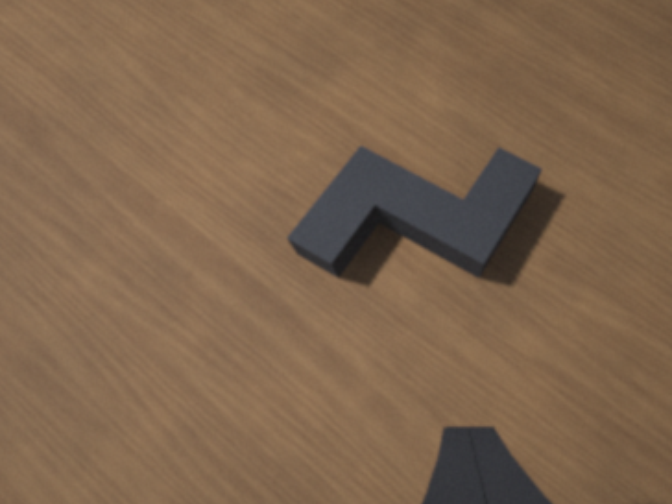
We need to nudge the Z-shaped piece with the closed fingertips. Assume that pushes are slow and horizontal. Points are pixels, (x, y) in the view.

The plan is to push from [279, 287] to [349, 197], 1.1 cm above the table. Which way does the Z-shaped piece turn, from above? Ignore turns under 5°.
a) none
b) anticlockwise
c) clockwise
c
